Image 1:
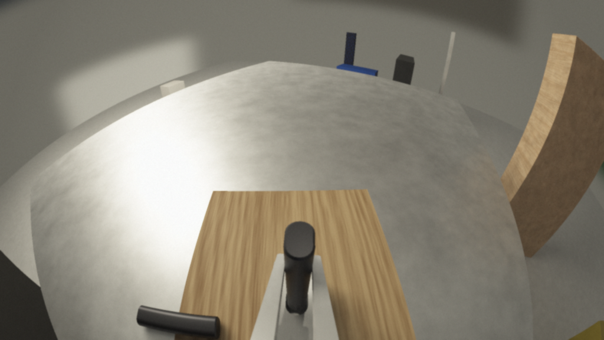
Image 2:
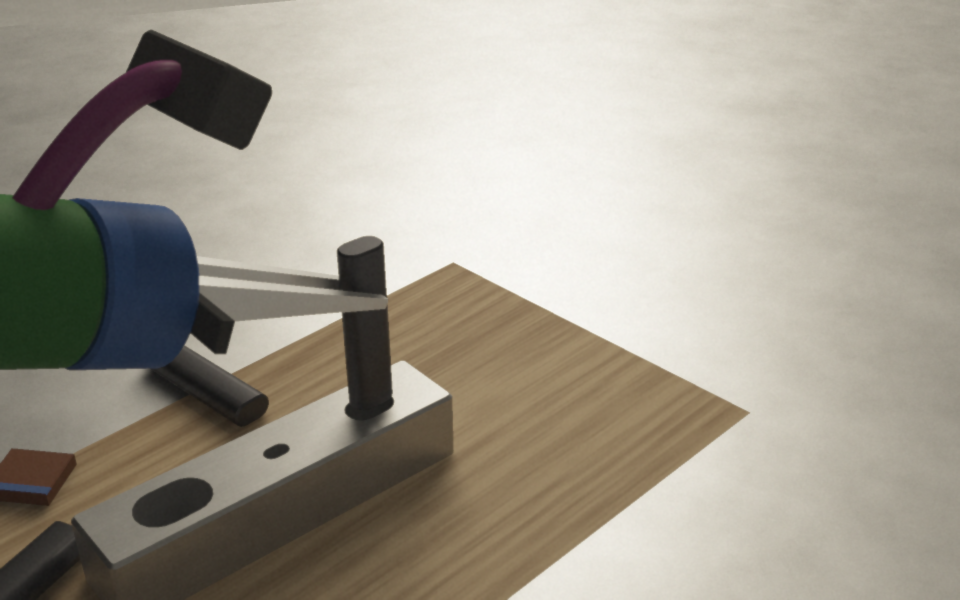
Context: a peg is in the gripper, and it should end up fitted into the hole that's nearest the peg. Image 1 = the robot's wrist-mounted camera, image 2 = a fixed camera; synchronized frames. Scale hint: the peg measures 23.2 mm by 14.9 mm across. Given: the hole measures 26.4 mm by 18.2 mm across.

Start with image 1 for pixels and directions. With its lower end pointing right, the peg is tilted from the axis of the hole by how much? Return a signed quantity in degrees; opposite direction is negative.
0
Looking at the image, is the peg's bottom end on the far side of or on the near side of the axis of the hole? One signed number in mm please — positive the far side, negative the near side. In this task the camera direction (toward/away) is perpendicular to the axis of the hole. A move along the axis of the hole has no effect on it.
1
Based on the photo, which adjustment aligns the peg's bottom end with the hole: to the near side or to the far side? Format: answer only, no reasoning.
Near side
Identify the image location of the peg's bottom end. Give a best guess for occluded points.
[297, 297]
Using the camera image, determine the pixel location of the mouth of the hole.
[296, 300]
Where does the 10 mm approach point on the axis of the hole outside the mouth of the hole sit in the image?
[297, 296]
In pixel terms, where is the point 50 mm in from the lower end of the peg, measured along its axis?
[298, 272]
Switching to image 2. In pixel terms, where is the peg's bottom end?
[371, 399]
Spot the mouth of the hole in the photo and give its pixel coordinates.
[369, 405]
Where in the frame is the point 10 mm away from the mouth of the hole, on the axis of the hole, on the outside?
[368, 389]
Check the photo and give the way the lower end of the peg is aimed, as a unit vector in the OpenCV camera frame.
[0.01, 0.85, 0.53]
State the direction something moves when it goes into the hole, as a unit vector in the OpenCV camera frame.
[0.01, 0.85, 0.53]
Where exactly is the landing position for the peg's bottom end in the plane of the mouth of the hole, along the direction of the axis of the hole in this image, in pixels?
[371, 404]
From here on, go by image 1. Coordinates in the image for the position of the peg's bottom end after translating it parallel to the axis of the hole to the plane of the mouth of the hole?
[296, 298]
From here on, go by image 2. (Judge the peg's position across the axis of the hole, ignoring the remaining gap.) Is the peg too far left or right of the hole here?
right
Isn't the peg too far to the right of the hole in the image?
Yes
